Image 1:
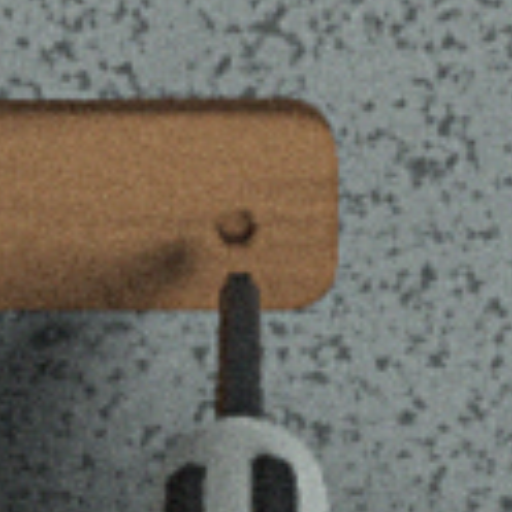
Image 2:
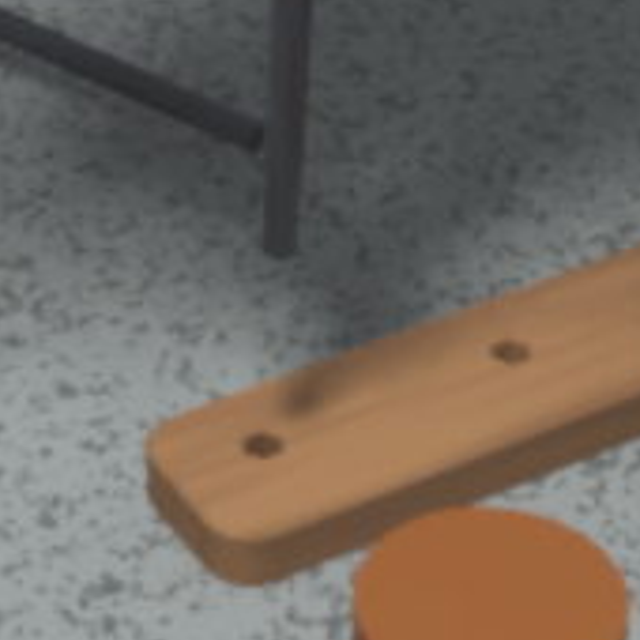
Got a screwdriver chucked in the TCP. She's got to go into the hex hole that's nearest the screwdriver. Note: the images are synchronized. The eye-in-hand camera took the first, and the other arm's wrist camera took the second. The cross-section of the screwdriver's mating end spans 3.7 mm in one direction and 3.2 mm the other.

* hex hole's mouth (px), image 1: (235, 230)
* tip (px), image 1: (239, 290)
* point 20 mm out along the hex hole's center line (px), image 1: (238, 299)
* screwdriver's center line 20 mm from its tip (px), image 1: (239, 369)
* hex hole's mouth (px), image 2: (263, 442)
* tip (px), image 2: (279, 250)
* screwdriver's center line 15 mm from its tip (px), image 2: (285, 120)
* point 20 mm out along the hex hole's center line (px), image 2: (264, 280)
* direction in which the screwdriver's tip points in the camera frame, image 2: [-0.03, 0.78, 0.62]
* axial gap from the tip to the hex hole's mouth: 25.2 mm
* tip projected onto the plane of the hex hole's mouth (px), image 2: (276, 458)
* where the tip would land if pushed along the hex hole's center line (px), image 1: (236, 203)
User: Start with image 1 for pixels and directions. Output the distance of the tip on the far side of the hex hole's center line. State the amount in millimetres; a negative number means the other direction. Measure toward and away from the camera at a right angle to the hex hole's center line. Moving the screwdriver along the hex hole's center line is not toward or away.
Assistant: -2.7
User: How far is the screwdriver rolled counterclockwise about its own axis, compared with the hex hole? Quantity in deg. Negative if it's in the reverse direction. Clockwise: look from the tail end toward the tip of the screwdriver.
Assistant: 0
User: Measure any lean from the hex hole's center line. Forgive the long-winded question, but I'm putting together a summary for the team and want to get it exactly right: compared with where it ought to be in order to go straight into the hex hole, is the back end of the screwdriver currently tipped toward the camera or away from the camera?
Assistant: Toward
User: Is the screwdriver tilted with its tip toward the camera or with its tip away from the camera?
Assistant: It's tilted 2° with its tip away from the camera.
